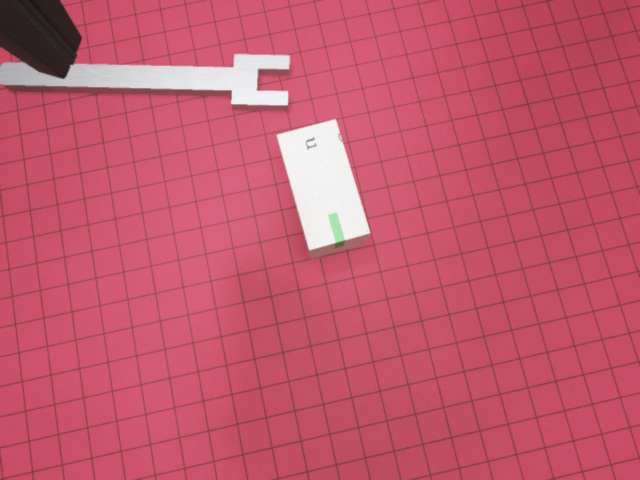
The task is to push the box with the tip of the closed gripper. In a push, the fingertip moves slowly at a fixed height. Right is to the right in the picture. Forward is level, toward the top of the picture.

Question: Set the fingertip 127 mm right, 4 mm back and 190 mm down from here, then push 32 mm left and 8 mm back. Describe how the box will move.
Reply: It slides, and turns clockwise by about 25° (seen from above).
